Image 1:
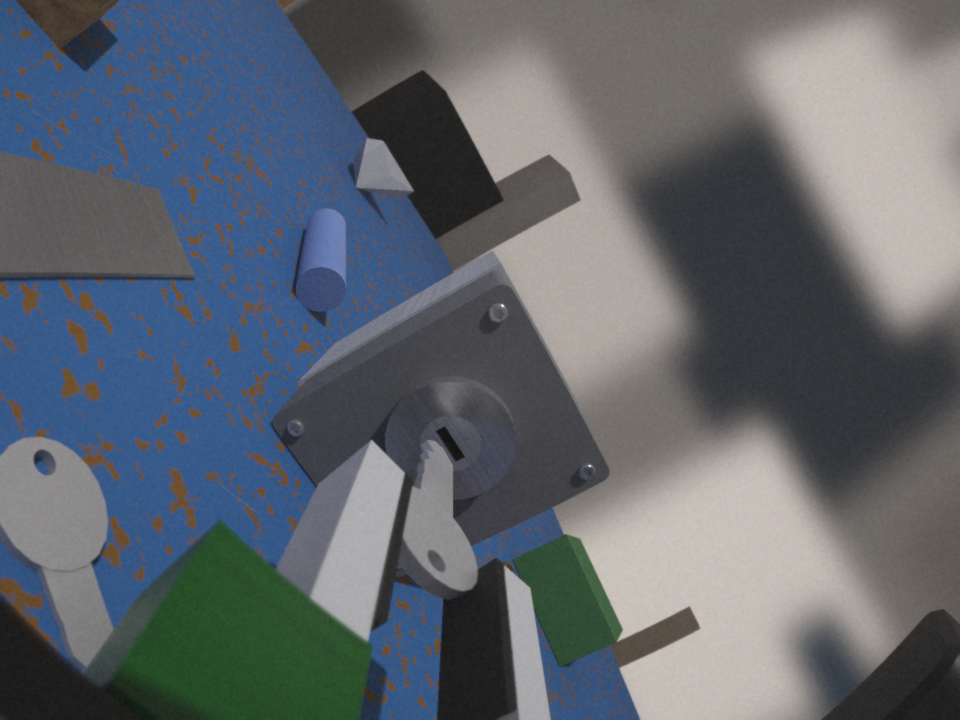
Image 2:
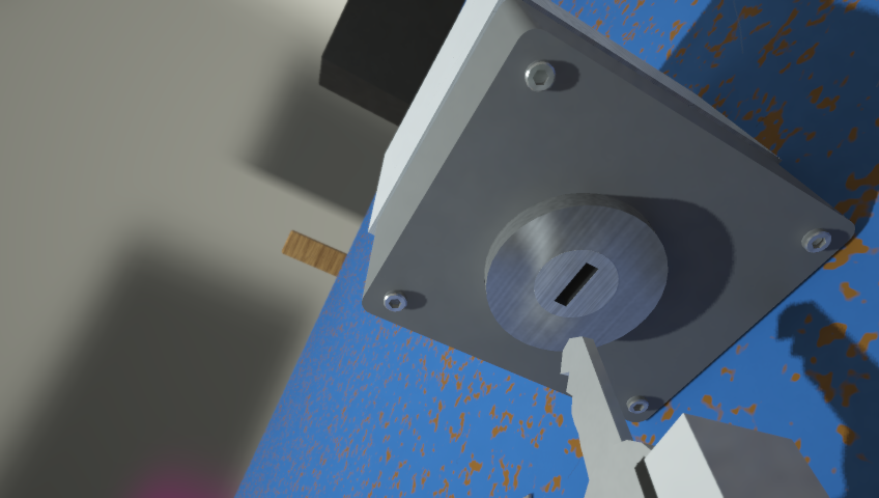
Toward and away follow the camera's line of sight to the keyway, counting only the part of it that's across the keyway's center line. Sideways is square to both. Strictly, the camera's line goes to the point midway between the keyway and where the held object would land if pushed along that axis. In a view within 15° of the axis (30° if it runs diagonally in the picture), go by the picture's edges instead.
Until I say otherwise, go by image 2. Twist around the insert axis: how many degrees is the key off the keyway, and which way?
11°, counterclockwise
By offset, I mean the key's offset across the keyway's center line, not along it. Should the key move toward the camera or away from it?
toward
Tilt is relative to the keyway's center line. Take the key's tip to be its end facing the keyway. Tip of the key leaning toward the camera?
No
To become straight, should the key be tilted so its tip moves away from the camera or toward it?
It should be tilted so its tip moves toward the camera.
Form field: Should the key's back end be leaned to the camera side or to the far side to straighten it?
The back end should be leaned 2° to the far side.
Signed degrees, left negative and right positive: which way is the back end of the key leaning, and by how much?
+2°
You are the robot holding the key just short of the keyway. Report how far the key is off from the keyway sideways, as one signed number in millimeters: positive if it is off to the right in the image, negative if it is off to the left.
-3.8 mm
